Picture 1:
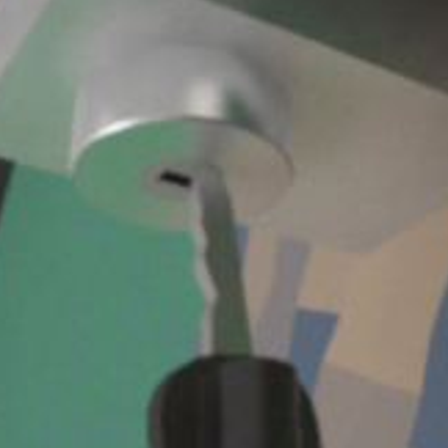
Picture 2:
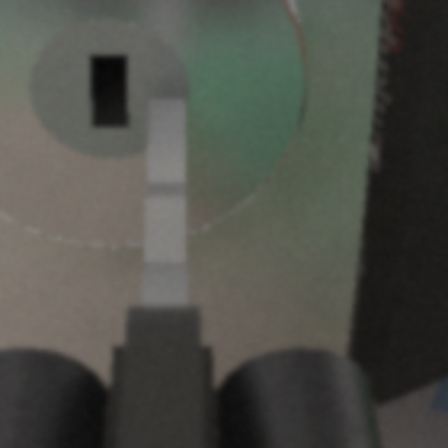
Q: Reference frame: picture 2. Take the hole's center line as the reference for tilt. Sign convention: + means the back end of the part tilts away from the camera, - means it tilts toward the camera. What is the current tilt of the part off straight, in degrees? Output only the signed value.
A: +8
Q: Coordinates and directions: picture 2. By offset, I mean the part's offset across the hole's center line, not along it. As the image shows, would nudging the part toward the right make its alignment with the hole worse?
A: Yes
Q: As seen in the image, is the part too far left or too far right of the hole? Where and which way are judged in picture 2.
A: Too far right
